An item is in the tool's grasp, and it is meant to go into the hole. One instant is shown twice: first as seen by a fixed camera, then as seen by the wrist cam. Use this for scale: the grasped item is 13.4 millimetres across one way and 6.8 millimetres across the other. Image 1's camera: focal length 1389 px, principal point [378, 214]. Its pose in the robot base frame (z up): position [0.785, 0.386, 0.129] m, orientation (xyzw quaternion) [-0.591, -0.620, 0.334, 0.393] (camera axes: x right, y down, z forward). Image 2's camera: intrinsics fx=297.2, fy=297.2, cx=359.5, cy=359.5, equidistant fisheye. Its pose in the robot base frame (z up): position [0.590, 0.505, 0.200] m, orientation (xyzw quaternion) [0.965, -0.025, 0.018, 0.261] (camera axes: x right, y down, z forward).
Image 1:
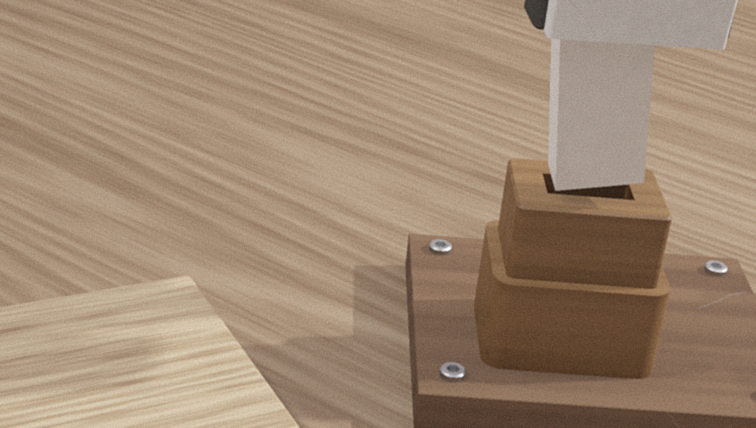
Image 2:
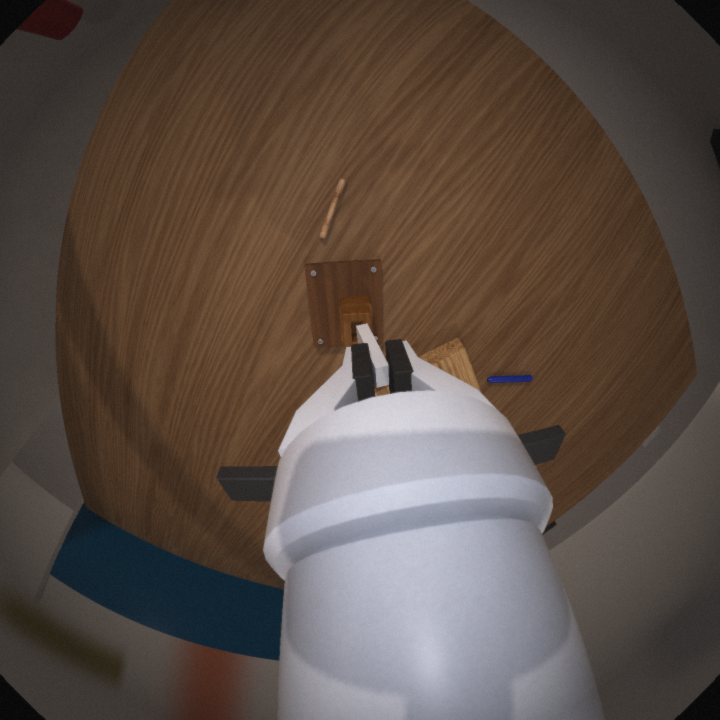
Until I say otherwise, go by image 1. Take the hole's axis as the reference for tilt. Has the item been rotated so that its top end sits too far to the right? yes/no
no
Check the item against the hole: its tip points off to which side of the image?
Right
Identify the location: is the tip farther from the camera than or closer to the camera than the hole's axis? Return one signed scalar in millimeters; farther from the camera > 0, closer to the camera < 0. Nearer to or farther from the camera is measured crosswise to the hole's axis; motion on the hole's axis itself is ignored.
-2.9
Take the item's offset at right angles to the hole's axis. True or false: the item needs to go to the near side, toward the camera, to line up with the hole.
False
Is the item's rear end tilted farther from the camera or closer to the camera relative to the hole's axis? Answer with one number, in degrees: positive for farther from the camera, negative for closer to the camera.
-13
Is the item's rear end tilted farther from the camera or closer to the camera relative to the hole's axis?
closer
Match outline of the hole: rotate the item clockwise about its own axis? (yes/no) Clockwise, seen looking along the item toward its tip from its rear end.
yes
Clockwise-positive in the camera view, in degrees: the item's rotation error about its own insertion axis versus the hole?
-4°
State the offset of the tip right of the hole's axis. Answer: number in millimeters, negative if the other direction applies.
0.7
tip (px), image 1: [595, 173]
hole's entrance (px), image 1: [588, 186]
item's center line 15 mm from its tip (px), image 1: [599, 91]
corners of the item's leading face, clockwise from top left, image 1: [548, 163], [634, 155], [643, 182], [555, 190]
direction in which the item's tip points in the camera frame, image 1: [0.06, 0.77, 0.63]
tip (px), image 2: [362, 333]
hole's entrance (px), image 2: [357, 331]
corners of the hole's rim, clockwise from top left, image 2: [350, 321], [362, 321], [363, 341], [352, 341]
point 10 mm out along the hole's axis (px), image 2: [357, 338]
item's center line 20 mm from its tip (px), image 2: [371, 353]
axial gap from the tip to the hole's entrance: 3.8 mm
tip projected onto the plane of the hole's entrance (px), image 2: [362, 331]
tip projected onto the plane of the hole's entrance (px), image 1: [591, 195]
